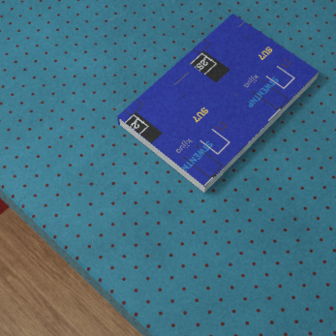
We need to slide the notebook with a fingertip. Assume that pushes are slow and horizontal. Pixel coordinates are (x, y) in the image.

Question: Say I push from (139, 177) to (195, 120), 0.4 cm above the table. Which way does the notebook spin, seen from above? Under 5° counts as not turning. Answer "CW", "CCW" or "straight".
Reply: straight
